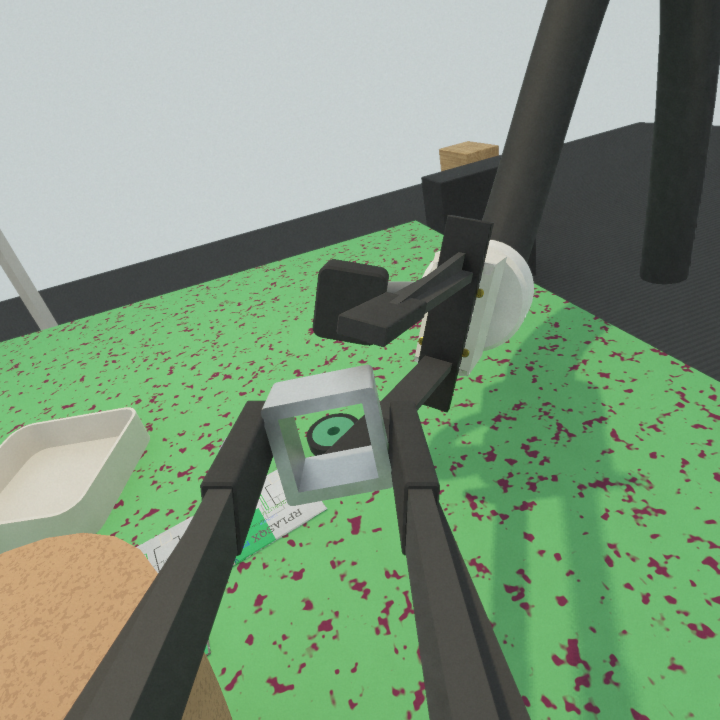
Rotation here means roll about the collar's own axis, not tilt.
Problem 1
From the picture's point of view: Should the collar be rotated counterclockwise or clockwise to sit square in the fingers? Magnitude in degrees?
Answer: 12.1° clockwise
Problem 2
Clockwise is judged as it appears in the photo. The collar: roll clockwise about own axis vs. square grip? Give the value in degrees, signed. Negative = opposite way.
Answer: -12.1
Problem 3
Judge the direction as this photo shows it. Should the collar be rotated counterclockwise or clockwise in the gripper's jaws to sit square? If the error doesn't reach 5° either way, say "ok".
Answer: clockwise
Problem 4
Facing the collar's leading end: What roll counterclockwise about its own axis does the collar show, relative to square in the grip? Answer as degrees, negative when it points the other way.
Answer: -12.1
